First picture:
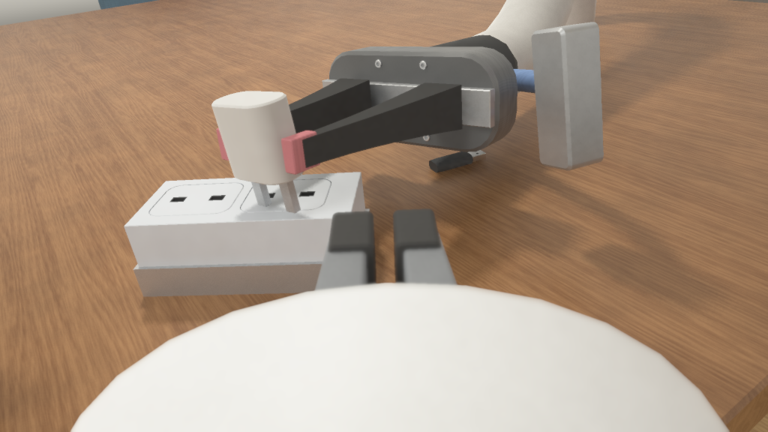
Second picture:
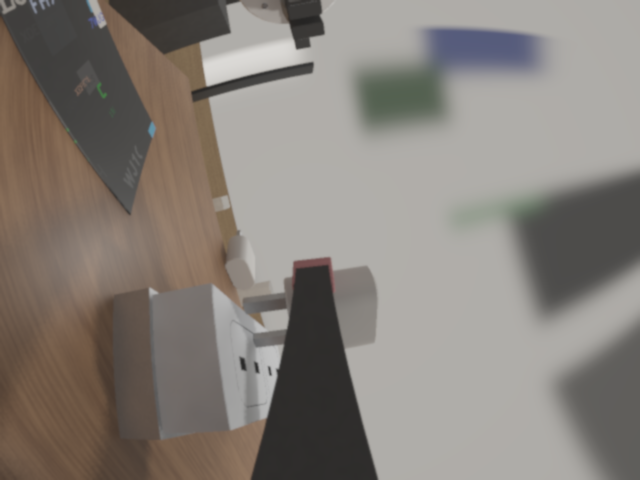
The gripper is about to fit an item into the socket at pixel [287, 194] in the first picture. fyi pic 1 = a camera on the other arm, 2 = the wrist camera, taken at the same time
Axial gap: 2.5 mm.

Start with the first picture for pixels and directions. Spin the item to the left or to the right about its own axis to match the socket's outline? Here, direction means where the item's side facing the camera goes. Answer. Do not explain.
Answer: Right

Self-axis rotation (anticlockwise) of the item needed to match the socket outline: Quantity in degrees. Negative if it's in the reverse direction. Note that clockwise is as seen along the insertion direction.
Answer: 34

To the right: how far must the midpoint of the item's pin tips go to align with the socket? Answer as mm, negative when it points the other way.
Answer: 5.3

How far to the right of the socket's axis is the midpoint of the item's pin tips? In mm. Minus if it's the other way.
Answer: -5.3

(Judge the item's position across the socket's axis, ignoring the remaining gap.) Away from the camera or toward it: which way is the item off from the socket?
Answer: toward

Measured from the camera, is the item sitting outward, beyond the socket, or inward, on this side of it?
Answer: Inward

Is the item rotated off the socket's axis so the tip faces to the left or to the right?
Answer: Right

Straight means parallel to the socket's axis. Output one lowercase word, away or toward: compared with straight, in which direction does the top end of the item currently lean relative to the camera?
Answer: away

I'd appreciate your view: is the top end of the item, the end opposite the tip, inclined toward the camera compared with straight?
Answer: No
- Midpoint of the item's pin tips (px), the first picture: (279, 207)
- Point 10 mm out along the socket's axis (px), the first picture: (283, 178)
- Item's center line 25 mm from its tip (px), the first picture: (266, 162)
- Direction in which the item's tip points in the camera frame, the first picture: [0.17, 0.88, 0.44]
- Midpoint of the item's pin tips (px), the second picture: (249, 324)
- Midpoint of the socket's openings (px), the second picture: (250, 365)
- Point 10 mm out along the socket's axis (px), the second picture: (272, 362)
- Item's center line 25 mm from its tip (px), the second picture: (303, 317)
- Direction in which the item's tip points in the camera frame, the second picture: [-0.99, 0.14, -0.08]
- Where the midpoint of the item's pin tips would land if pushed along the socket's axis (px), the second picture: (244, 325)
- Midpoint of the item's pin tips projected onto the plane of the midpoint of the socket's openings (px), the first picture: (280, 212)
